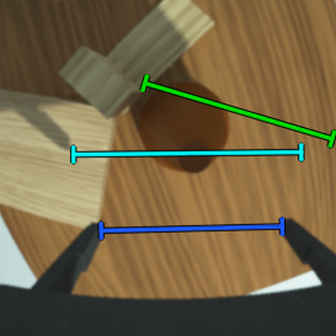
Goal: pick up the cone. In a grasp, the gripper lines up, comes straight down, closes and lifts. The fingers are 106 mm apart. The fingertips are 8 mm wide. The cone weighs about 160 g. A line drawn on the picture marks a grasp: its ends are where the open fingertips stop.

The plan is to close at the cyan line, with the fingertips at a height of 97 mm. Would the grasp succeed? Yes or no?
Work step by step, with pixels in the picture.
Open fingertips: (73, 154) and (301, 152)
Way in: clear.
The fingers overlap it by 6 mm from their tips.
Width at the pads: 16 mm
Once gripped, the pads press on it about 15° from head-on.
Weight: about 160 g
Center of mass: (186, 133), 1 mm horizontally from the middle of where it's gripped
The pads can hold that.
Answer: Yes
